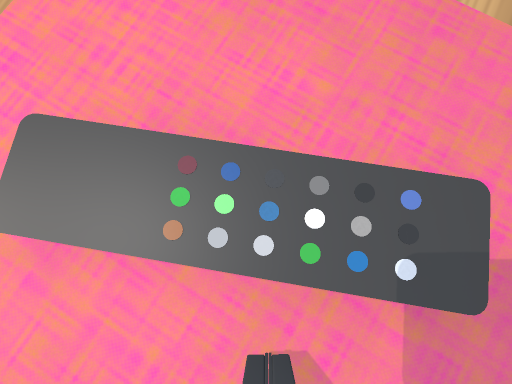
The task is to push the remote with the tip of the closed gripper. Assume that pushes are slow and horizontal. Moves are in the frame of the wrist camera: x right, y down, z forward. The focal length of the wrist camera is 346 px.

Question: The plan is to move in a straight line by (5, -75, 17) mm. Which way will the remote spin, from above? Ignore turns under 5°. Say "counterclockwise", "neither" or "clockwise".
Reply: counterclockwise

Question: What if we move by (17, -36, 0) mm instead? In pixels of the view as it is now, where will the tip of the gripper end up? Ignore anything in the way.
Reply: (319, 256)

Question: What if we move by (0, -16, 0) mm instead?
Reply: (268, 317)

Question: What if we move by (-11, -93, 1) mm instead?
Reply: (236, 85)
